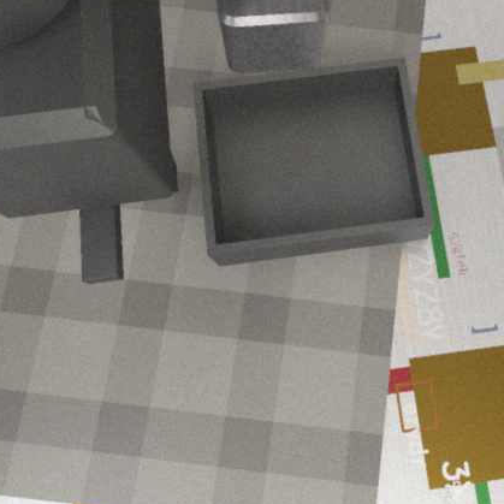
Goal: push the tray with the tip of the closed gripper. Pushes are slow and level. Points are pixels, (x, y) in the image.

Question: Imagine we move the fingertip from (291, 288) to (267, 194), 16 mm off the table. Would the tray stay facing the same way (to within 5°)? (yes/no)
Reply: no
